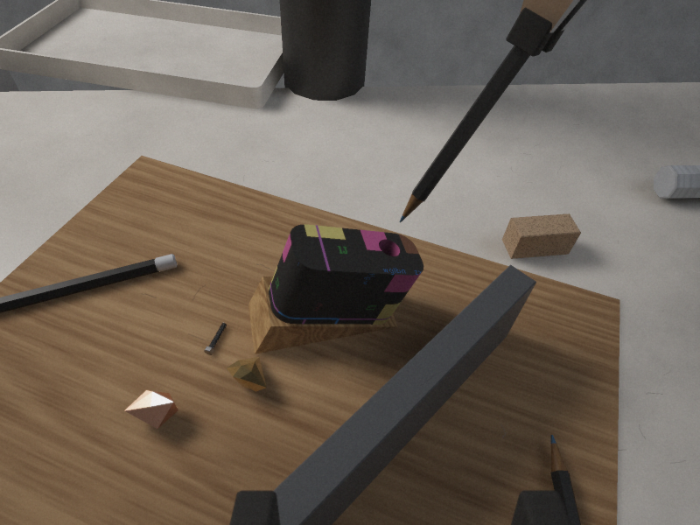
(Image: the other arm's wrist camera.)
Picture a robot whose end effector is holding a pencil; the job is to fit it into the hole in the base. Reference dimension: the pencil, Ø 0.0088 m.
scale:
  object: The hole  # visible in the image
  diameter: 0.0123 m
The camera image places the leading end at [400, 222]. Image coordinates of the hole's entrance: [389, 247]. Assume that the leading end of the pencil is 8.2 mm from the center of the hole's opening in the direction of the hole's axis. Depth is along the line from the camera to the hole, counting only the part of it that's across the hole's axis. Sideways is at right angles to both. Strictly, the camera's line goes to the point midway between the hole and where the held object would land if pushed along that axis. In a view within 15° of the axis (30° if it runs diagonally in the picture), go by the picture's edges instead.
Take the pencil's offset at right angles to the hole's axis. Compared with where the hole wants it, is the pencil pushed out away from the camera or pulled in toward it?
Pushed out

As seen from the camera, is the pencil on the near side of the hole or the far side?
far

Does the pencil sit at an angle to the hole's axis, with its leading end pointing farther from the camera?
no

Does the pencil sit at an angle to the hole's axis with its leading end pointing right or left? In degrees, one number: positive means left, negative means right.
4.4
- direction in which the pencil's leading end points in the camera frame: [-0.48, 0.71, 0.51]
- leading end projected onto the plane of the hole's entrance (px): [393, 232]
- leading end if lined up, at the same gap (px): [395, 237]
